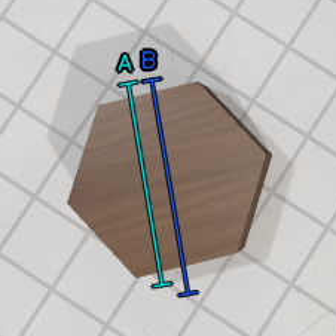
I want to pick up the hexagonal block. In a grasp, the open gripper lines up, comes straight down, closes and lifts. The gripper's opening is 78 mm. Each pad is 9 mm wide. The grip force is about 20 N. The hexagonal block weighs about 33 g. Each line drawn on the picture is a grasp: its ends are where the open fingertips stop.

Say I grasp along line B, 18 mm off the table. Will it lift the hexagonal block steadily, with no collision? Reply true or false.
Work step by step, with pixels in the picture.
Open fingertips: (151, 80) and (188, 293)
Way in: clear.
Between the pads: nothing. They close 3 mm short of it.
Answer: false
